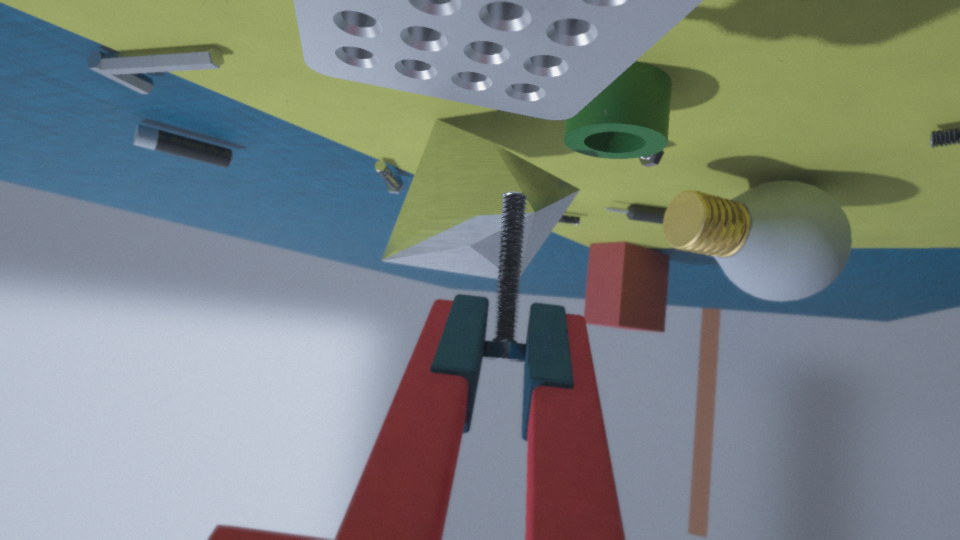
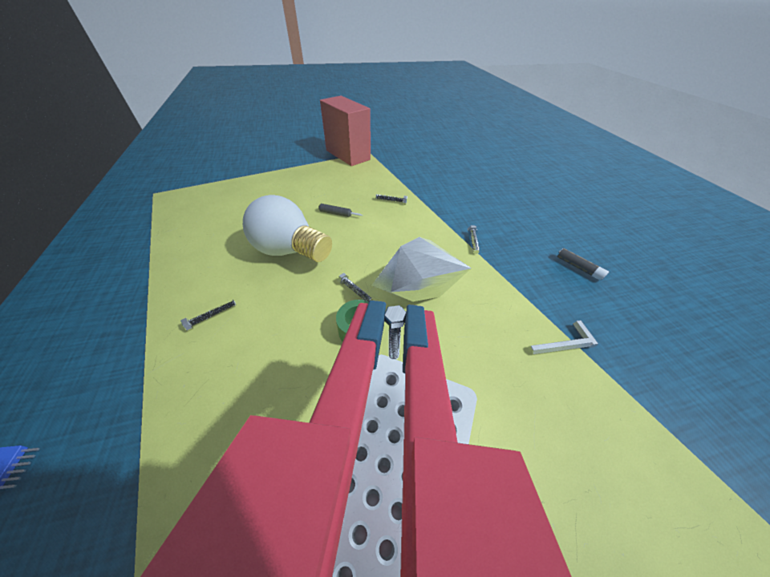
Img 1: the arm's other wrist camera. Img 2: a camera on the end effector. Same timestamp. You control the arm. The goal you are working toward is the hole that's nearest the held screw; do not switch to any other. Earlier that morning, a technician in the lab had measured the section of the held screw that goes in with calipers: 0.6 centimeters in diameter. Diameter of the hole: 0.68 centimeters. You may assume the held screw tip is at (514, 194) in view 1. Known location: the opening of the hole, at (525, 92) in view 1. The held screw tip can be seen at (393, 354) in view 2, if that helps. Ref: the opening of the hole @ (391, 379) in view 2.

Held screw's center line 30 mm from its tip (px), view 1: (506, 321)
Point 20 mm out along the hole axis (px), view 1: (516, 175)
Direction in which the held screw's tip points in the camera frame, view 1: [0.07, -0.99, 0.12]
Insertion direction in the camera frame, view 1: [0.10, -0.99, 0.11]
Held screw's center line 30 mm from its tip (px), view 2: (395, 324)
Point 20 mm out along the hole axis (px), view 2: (392, 364)
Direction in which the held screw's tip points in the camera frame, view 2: [0.00, 0.66, 0.76]
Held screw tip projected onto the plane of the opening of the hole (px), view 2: (391, 373)
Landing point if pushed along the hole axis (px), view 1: (524, 98)
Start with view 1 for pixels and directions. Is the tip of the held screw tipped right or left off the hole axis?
Left
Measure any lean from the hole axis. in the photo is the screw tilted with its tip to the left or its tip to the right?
left
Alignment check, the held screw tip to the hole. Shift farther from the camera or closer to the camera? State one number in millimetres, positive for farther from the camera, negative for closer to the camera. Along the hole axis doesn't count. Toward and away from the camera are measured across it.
-3.6
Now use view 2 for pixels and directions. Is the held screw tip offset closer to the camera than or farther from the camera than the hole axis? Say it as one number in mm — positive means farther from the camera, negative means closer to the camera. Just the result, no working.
3.6
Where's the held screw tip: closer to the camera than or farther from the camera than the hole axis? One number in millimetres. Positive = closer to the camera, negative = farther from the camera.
-3.6
